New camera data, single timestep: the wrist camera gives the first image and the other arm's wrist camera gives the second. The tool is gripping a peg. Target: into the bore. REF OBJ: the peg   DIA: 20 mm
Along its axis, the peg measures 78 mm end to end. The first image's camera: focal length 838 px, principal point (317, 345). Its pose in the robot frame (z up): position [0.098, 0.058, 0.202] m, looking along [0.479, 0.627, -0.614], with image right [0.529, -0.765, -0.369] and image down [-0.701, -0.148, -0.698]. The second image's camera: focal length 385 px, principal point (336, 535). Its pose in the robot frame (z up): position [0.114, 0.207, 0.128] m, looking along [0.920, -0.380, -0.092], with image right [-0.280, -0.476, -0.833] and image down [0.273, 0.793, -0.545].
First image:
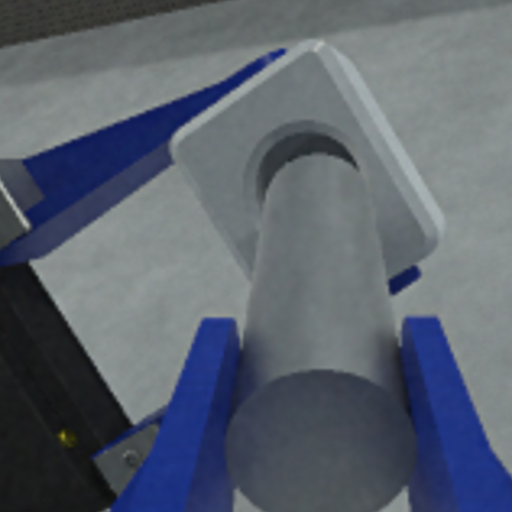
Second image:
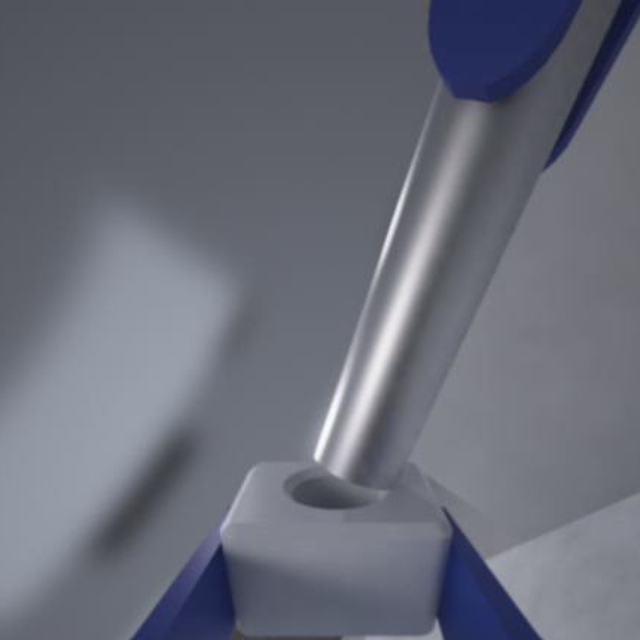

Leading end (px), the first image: (318, 207)
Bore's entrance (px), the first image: (305, 188)
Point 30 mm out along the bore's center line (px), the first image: (264, 194)
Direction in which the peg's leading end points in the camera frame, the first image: [0.00, -0.47, 0.88]
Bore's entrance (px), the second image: (336, 484)
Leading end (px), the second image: (356, 468)
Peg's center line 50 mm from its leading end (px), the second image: (462, 201)
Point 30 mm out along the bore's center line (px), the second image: (336, 340)
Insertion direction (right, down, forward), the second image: [0.00, 0.85, 0.52]
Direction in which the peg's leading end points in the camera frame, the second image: [-0.33, 0.81, 0.47]
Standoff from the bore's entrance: 4 mm
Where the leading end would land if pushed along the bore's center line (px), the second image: (355, 483)
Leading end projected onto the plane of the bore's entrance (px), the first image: (322, 206)
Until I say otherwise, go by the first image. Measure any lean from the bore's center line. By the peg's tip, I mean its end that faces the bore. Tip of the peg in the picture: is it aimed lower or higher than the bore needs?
higher
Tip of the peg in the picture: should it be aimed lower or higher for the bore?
lower
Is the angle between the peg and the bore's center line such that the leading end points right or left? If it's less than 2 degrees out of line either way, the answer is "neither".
Left
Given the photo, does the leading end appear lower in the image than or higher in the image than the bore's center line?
Lower
